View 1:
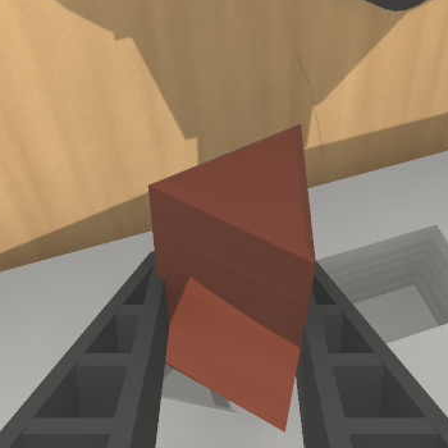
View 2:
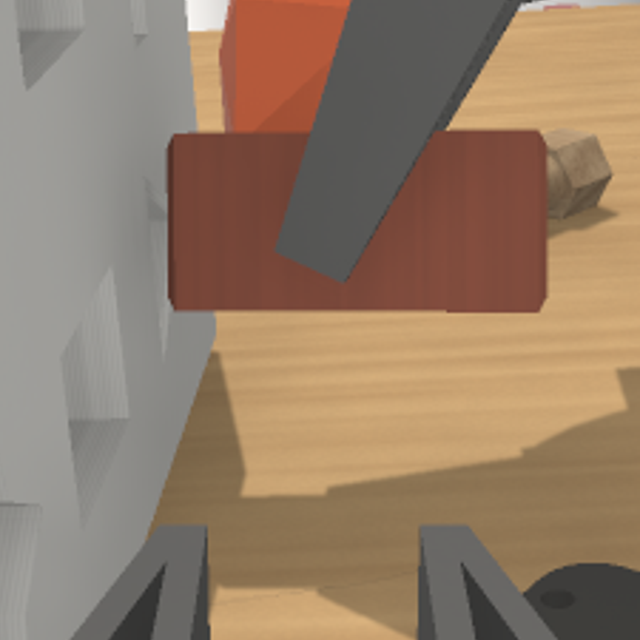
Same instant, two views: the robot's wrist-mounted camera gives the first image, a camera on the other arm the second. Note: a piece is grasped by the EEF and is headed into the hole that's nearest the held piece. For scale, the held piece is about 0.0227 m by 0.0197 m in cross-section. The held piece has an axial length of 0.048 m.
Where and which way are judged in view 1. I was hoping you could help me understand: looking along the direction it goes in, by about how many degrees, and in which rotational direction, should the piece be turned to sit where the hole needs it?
19° counterclockwise

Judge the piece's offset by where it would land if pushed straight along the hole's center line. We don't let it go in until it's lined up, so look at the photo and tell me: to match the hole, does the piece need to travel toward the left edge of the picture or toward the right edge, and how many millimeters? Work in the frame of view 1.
Toward the left edge, 12.0 mm

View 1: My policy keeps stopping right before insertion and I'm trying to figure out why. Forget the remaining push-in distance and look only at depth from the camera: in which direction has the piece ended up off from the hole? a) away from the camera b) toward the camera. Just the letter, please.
b

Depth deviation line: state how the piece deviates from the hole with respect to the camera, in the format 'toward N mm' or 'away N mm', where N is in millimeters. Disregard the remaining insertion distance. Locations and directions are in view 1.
toward 5.1 mm

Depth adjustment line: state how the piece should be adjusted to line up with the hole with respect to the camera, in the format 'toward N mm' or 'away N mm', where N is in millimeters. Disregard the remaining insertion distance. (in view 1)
away 5.1 mm

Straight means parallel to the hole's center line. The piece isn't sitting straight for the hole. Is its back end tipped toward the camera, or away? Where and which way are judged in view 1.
Away
